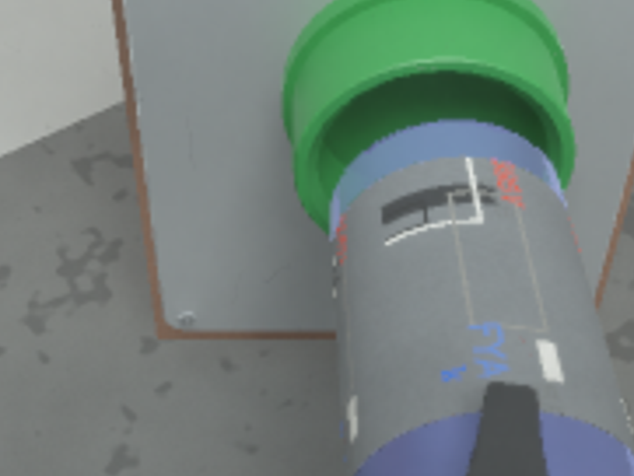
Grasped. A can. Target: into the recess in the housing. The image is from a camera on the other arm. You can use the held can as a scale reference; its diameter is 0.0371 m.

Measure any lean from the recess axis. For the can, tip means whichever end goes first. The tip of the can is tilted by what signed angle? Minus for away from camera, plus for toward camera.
-2.9°
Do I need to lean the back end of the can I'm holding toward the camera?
No.
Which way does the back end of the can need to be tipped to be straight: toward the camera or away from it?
The back end needs to be tipped away from the camera.
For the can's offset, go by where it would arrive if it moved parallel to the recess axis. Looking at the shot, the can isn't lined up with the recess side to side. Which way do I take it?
Left
